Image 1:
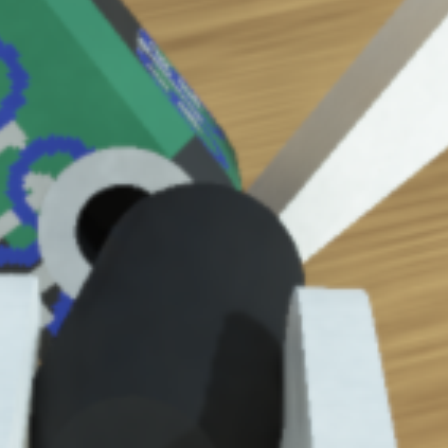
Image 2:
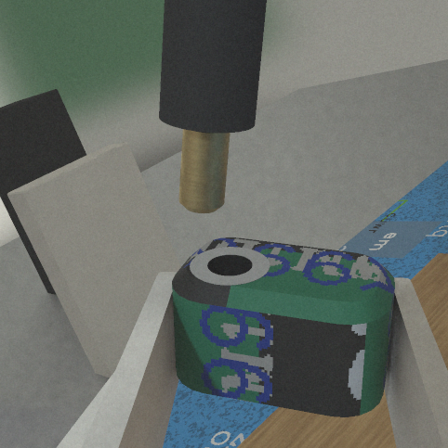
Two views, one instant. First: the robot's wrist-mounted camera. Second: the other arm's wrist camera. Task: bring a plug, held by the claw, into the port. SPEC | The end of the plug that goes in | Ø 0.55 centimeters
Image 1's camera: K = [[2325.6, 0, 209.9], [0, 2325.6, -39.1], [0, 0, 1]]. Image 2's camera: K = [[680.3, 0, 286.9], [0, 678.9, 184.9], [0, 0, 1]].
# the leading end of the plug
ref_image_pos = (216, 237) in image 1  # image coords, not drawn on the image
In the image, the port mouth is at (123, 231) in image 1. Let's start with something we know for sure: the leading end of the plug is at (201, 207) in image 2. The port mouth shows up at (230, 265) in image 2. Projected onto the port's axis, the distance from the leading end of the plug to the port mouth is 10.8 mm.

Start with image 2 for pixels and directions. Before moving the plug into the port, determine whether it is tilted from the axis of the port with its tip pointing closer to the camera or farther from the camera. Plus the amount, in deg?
closer, 2 degrees
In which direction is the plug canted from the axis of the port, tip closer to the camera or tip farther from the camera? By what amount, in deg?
closer, 2 degrees
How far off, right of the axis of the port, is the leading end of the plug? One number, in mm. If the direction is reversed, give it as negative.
-3.5
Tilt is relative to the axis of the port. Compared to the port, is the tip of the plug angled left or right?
Left.
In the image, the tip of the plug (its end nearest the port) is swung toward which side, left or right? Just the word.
left
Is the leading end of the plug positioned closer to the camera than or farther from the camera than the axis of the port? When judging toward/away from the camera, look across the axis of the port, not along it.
closer
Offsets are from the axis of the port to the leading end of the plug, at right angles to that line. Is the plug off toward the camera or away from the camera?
toward the camera
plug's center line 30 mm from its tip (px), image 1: (165, 388)
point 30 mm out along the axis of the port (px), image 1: (110, 378)
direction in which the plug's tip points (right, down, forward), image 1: [0.08, -0.11, 0.99]
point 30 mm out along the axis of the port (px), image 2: (227, 41)
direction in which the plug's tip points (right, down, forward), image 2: [-0.11, 0.94, 0.32]
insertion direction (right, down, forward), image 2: [-0.02, 0.93, 0.37]
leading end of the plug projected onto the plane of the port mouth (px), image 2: (203, 284)
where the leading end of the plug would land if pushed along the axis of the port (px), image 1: (213, 194)
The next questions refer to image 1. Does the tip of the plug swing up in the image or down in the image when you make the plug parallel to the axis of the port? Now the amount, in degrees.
up, 1 degree
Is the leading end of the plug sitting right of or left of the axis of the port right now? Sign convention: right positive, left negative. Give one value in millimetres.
5.7
